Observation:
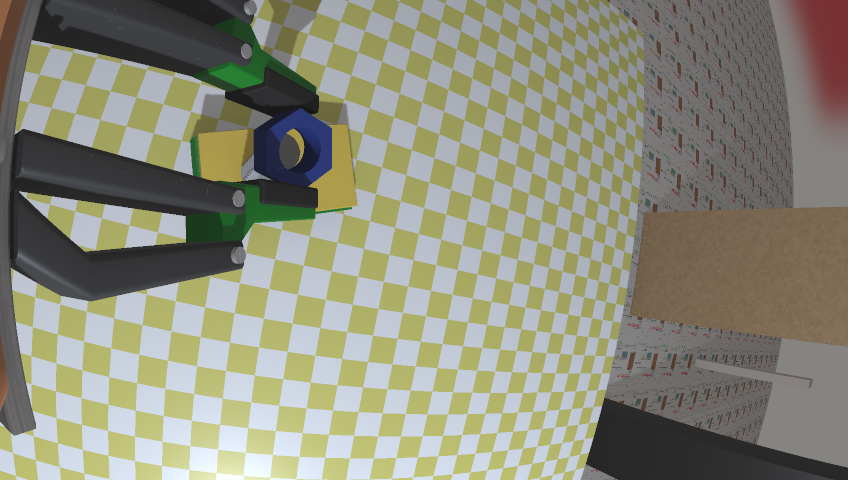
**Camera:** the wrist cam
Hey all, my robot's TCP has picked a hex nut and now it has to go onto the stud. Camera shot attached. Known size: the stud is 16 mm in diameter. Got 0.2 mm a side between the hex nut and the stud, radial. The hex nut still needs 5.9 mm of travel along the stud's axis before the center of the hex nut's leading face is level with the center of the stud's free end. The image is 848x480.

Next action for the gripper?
Swing the hex nut's back end 10° left and 14° toward the top of the picture, pivoting on its leading end. Then slide it straight on.
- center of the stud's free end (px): [281, 151]
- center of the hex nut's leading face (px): [285, 148]
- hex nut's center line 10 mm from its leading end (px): [296, 149]
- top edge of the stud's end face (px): [282, 133]
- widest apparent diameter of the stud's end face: 36 px
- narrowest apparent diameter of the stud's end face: 35 px
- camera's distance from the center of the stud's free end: 16.6 cm
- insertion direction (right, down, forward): [-0.56, 0.00, 0.83]
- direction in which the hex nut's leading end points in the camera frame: [-0.67, -0.23, 0.70]
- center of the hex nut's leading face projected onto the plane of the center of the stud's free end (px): [281, 151]
